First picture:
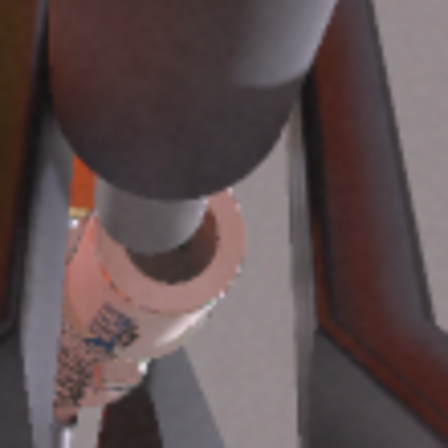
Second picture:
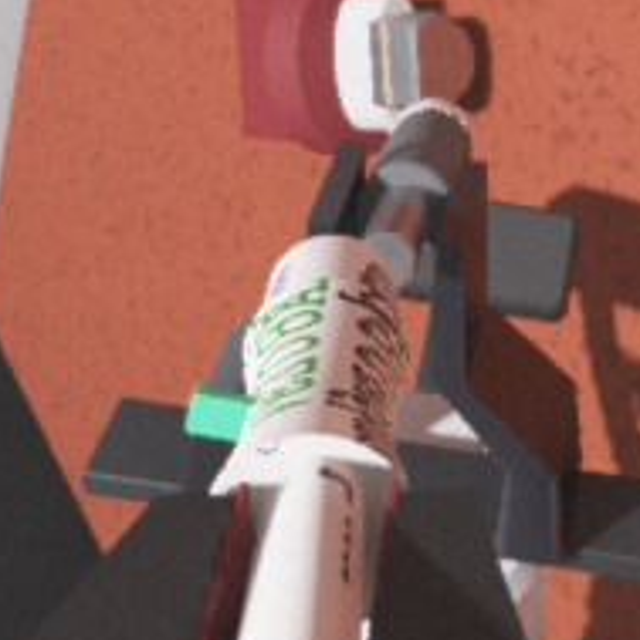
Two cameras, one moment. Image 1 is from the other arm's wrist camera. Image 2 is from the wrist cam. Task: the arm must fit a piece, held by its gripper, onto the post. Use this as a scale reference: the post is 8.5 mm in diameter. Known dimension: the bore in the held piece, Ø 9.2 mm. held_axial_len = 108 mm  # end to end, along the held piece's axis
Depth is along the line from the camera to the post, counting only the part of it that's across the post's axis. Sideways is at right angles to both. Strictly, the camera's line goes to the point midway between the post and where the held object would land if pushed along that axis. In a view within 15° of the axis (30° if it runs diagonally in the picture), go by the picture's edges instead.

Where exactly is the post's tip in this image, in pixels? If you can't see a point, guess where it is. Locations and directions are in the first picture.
(149, 199)
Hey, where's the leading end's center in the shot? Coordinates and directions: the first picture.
(170, 234)
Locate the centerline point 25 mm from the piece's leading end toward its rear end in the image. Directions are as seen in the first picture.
(132, 282)
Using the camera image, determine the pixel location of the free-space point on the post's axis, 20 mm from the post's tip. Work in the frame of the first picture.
(138, 257)
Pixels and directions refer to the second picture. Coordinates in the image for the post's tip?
(386, 262)
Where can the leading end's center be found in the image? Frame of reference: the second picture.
(333, 295)
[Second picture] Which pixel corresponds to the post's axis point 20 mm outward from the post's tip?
(368, 307)
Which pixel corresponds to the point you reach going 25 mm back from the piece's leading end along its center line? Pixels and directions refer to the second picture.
(326, 366)
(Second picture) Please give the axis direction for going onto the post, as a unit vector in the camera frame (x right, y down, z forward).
[-0.06, -0.21, 0.98]
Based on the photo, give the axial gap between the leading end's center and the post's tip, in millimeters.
30.4
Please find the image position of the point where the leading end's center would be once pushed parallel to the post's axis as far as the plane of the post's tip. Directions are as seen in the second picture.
(365, 227)
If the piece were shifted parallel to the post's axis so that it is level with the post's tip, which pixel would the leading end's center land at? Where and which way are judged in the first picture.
(193, 143)
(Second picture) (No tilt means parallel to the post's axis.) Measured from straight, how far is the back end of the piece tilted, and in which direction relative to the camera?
3°, toward the camera
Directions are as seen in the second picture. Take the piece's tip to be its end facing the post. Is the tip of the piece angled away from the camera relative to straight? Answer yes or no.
yes
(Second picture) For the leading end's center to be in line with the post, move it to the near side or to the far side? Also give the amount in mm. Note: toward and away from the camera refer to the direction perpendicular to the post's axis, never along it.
3.5 mm to the far side
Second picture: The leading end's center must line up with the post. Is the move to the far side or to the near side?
far side
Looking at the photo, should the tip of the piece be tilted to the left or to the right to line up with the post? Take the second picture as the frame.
To the right.
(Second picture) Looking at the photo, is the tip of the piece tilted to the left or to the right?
To the left.
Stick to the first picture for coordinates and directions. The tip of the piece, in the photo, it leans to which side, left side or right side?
right
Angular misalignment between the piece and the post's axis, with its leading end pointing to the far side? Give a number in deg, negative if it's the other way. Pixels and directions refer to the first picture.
0
